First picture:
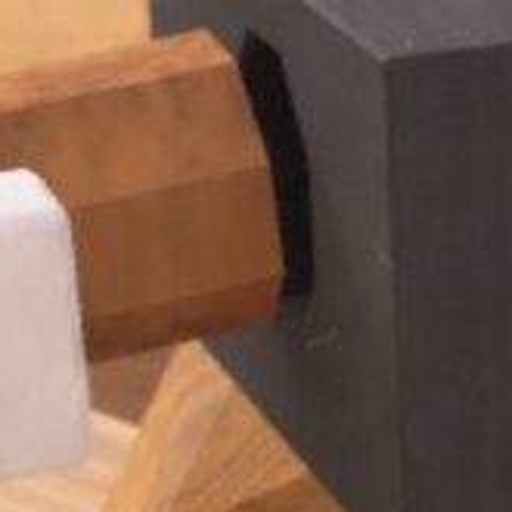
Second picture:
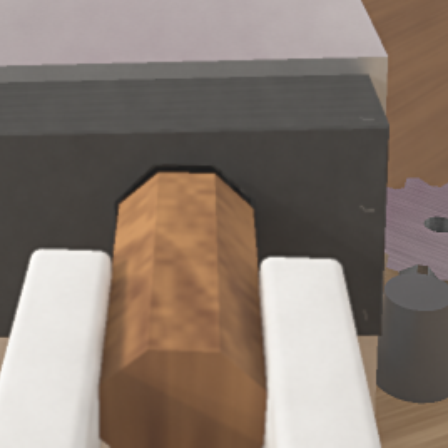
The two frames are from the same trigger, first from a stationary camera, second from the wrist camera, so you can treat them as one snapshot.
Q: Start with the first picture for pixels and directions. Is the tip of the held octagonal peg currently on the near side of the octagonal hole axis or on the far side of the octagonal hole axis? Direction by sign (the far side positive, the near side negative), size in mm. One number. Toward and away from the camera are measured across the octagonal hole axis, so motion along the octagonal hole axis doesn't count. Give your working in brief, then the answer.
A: The first picture: tip at (238, 176), octagonal hole at (271, 184)
The second picture: tip at (185, 229), octagonal hole at (185, 226)
Let g be the gap along the axis, d the offset away from the first picture's camera, and s the offset downward in the first picture
s ≈ -0.8 mm
In the first picture it looks 2.2 mm out along the axis: 0.97 g + 0.24 d = 2.2
In the second picture it looks 0.0 mm across the axis (right is positive): -0.94 d + 0.34 s = 0.0
Solving: g = 2.3 mm, d = -0.3 mm
So: -0.3

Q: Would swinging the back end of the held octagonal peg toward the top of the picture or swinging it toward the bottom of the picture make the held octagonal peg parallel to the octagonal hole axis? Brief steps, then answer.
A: Tip at (238, 176)
10 mm back along its center line: (97, 208)
If it were straight, that would be at (95, 195)
The difference has a component of 13.6 px toward the bottom of the picture
At about 15.08 px/mm, that's 13.6 / 15.08 = 0.9 mm
Its back end leans asin(0.9 / 10) = 5° that way, so its tip points toward the top of the picture
So: Up

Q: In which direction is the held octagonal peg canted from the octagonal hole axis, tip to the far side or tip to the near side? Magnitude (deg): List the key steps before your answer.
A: Tip at (238, 176)
10 mm back along its center line: (97, 208)
If it were straight, that would be at (95, 195)
The difference has a component of 0.7 px to the far side
At about 2.94 px/mm, that's 0.7 / 2.94 = 0.2 mm
Its back end leans asin(0.2 / 10) = 1° that way, so its tip points to the near side
So: Near side, 1°

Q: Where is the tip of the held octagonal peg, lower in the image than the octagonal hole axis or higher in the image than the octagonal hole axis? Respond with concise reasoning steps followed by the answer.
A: Tip at (238, 176), octagonal hole at (271, 184)
Gap along the axis ≈ 2.3 mm
Pushed straight in, it lands at (271, 172)
Its miss has a component of 12.6 px toward the top of the picture
Scale that way ≈ 14.92 px/mm
Offset = 12.6 / 14.92 = 0.8 mm
So: Higher
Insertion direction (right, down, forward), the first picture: [0.96, -0.16, 0.22]
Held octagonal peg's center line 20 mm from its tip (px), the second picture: (183, 324)
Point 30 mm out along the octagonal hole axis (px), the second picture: (181, 356)
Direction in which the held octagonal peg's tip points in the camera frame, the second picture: [0.05, -0.43, 0.90]
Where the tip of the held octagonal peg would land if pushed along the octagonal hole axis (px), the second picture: (185, 221)
